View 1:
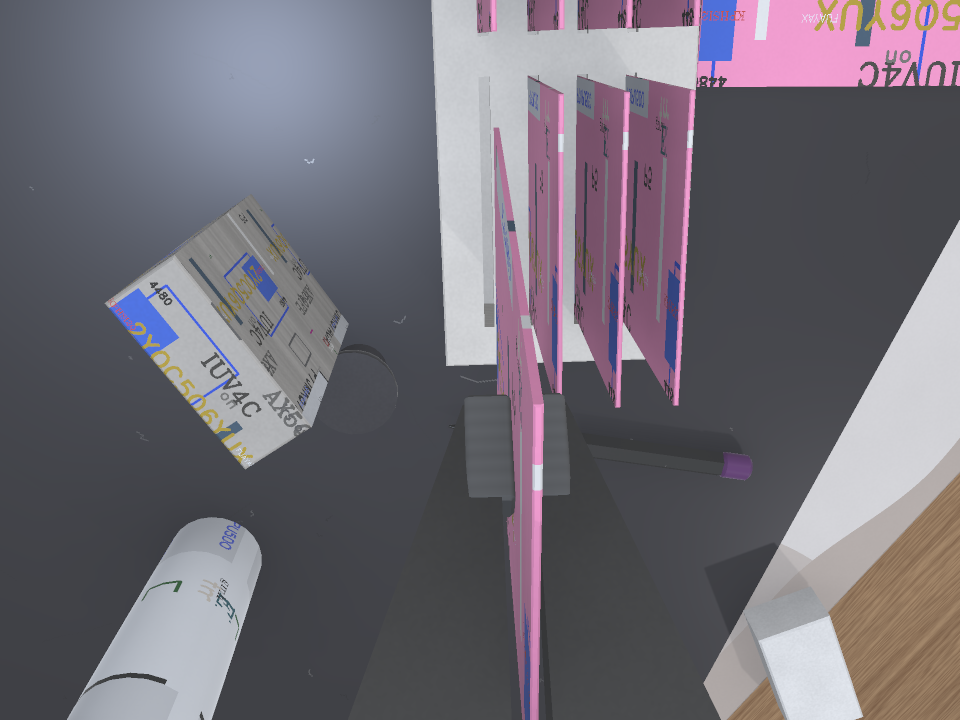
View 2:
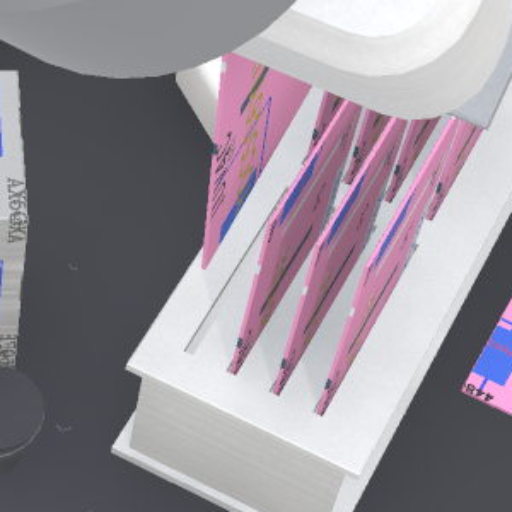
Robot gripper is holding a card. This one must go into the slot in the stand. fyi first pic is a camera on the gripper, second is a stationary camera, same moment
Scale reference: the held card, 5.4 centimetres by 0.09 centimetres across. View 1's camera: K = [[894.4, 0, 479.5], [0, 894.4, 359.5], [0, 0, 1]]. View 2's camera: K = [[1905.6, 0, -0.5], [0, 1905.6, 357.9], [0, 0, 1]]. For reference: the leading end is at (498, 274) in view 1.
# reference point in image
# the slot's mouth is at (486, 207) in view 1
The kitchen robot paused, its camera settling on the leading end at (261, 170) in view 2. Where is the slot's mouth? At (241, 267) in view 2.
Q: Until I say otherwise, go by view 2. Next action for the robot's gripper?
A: Tilt the card's tail end 3° right and 9° away from the camera, pivoting on its leading end. Move the card 0.9 mm right and 5.1 mm away from the camera. Then slide it straight in.
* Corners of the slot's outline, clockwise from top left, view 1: (478, 77), (489, 76), (494, 326), (484, 326)
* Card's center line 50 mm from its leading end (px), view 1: (514, 429)
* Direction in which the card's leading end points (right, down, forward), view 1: [-0.03, -0.50, 0.87]
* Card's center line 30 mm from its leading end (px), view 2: (272, 87)
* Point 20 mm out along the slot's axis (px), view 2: (255, 212)
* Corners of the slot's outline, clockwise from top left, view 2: (286, 186), (295, 190), (193, 355), (183, 350)
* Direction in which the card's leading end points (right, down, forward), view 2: [0.05, 0.45, 0.89]
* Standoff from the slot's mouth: 39.5 mm
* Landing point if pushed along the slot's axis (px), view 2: (233, 284)
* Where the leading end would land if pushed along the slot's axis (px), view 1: (489, 230)
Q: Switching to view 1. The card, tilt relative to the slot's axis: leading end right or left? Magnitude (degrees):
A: 0°
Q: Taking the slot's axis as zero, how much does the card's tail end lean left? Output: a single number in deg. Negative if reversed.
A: 0
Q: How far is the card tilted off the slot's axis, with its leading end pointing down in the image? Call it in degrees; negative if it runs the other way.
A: -10
